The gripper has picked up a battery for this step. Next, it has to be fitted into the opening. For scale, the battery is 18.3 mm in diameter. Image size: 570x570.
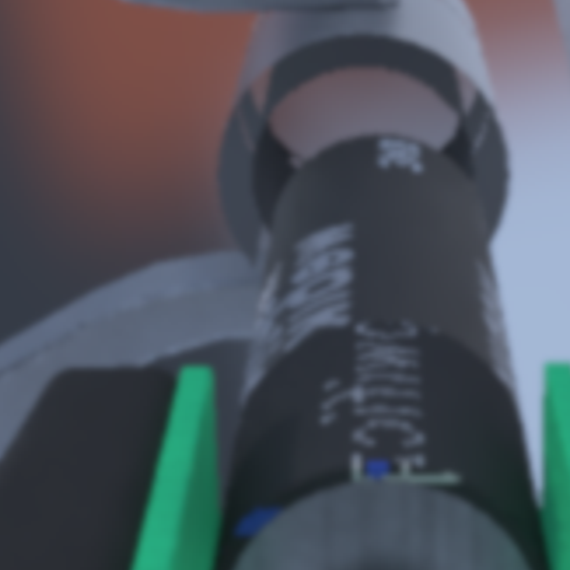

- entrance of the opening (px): (363, 178)
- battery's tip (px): (379, 236)
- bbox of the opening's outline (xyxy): [251, 68, 475, 283]
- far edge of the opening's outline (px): (364, 283)
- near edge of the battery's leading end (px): (378, 132)
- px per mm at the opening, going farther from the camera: 10.6
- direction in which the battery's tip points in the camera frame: [0.00, -0.35, 0.94]
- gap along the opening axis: 1.1 cm
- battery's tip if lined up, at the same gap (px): (363, 215)
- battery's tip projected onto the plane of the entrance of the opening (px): (378, 198)
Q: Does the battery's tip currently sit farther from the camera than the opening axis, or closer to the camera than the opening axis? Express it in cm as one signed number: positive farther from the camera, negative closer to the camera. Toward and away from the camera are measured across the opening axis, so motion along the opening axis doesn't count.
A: 0.2
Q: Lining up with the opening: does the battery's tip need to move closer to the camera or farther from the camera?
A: closer
